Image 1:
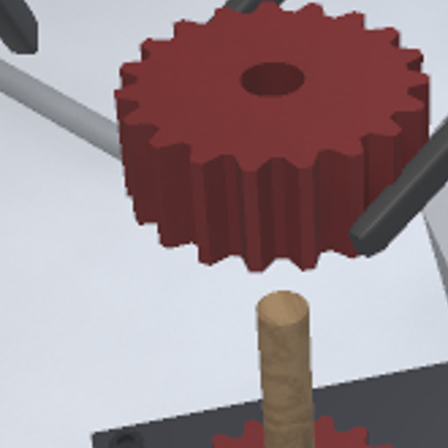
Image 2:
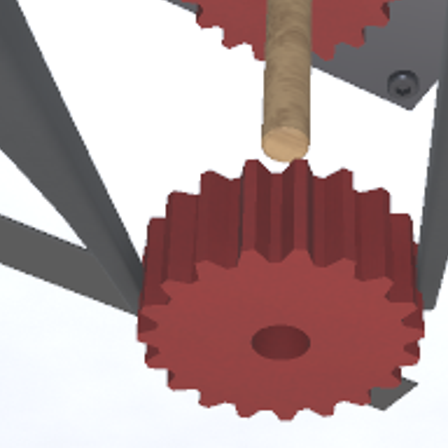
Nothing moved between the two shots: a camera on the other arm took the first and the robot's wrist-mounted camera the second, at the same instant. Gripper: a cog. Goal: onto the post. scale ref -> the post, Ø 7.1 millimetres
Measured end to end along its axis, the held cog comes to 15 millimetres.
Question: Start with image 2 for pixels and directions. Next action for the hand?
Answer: It's lined up and straight, so push it straight on.
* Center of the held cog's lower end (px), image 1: (277, 177)
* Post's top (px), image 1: (282, 304)
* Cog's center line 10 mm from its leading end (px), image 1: (273, 111)
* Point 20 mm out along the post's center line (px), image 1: (275, 182)
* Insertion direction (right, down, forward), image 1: [0.03, 0.79, 0.61]
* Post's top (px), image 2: (285, 147)
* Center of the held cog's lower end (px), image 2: (282, 256)
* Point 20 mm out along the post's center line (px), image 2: (282, 254)
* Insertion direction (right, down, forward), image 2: [0.01, -0.86, 0.51]
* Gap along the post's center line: 20.5 mm
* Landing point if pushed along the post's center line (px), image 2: (285, 146)
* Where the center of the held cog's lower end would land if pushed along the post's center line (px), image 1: (283, 303)
